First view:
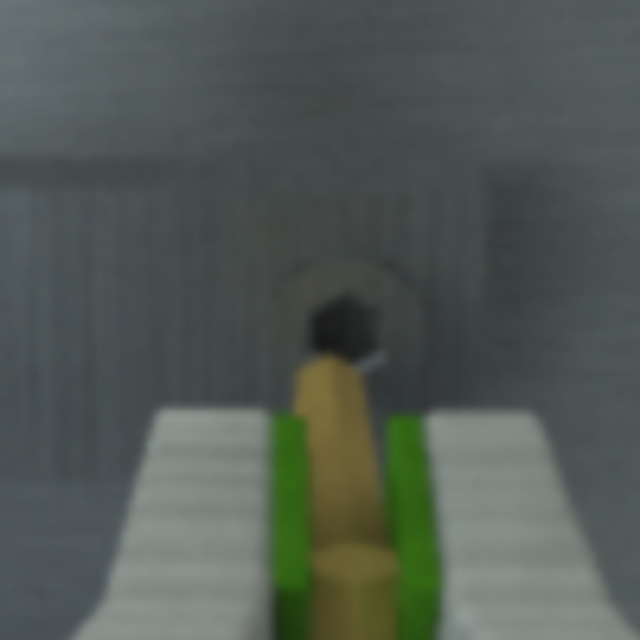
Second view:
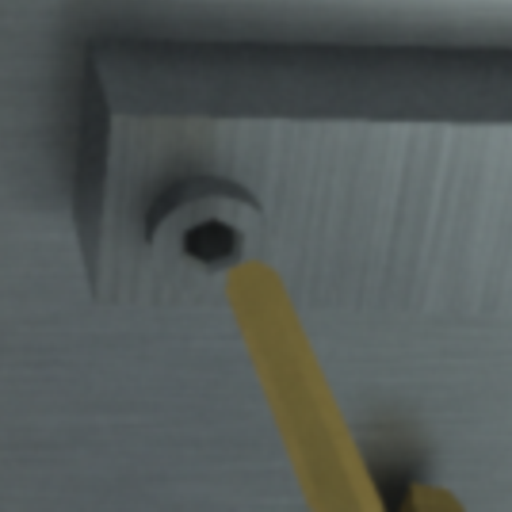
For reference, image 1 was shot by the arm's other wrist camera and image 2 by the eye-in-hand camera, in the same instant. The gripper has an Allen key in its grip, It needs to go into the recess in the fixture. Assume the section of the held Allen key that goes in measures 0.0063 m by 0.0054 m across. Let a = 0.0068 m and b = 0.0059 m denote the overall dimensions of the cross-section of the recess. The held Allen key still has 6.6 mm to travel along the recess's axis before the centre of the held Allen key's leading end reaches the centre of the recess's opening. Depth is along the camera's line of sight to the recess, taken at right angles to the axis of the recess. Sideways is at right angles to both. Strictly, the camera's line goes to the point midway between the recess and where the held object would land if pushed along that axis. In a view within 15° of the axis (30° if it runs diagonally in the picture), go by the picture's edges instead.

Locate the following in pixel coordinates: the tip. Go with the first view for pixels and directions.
x=328, y=387

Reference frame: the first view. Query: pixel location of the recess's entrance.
x=346, y=336

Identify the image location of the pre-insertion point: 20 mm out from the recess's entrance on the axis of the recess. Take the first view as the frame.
x=357, y=410

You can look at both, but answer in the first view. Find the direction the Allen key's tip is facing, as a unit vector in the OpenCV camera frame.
[0.01, -0.34, 0.94]

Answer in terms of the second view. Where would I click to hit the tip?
x=250, y=278

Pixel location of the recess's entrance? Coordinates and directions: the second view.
x=212, y=246

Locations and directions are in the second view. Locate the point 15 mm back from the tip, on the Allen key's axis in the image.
x=306, y=415

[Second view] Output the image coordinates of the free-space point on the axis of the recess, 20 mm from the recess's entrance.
x=279, y=417

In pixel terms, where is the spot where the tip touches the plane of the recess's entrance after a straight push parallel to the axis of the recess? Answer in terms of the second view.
x=229, y=229

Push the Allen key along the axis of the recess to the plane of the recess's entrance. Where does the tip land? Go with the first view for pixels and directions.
x=326, y=364

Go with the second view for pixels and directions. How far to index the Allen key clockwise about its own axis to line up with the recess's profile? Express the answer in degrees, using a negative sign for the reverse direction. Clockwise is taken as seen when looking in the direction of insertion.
0.0

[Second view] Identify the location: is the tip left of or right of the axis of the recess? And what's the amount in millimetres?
2.7 mm right

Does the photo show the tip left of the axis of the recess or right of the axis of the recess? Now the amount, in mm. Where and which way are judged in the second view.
2.7 mm right

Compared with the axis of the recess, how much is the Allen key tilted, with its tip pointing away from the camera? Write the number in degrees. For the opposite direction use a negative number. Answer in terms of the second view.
-0.5

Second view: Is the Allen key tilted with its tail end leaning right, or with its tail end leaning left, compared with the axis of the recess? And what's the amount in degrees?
0.3° left

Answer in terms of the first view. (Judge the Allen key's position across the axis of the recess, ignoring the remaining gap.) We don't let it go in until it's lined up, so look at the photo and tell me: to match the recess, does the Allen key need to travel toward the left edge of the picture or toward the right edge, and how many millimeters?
Toward the right edge, 2.1 mm

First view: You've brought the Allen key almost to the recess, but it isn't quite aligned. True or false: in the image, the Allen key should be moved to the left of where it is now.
False
